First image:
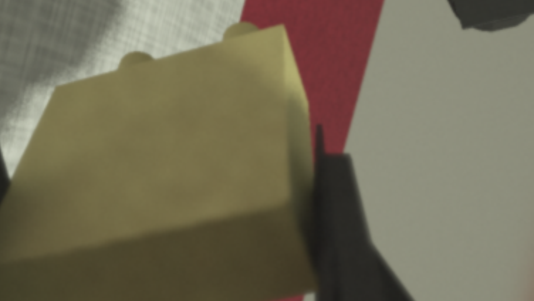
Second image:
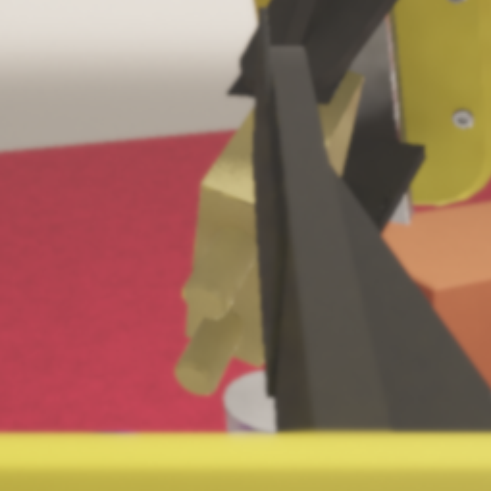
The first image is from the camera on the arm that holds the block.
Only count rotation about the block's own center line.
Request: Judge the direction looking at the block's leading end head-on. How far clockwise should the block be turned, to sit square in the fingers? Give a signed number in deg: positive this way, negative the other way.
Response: -16.6
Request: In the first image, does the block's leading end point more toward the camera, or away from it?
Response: Away
